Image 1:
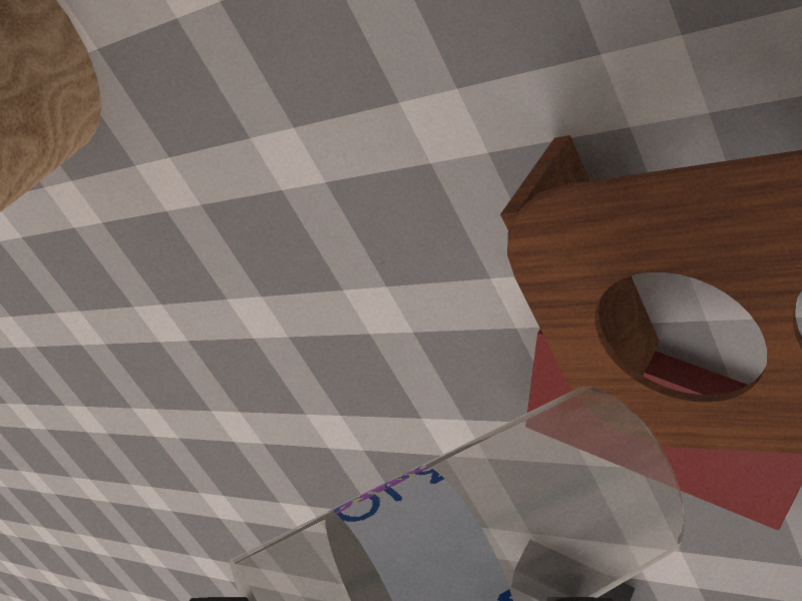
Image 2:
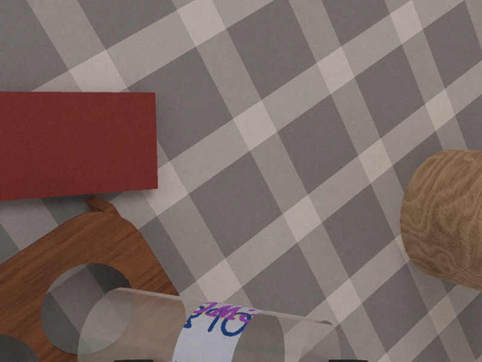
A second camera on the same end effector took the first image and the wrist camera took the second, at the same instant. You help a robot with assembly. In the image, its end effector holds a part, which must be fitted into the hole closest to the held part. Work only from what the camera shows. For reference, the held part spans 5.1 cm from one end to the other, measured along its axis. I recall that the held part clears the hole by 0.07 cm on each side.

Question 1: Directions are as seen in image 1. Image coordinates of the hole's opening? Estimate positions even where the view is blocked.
[677, 339]
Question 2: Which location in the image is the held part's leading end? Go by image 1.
[626, 467]
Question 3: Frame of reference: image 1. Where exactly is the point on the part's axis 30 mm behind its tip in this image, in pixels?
[431, 572]
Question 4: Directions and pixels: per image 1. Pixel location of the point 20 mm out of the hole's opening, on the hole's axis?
[632, 437]
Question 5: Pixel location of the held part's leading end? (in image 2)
[112, 339]
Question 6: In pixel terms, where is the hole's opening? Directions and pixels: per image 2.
[89, 309]
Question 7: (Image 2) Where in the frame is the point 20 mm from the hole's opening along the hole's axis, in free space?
[110, 333]
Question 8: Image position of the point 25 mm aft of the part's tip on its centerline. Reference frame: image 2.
[202, 359]
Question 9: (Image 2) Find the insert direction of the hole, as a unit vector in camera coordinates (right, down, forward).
[-0.48, -0.09, 0.87]
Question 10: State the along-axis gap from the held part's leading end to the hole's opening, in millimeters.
24.7 mm
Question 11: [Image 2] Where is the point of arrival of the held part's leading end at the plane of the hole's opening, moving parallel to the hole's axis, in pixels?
[86, 309]
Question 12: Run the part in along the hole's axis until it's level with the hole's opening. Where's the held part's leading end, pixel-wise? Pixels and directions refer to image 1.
[683, 343]
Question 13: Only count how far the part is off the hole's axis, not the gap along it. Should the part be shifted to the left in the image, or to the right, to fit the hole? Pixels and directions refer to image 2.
It should be shifted to the right.
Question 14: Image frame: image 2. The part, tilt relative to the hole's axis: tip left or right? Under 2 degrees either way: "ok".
left
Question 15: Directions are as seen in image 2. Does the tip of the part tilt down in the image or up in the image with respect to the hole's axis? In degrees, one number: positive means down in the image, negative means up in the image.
1
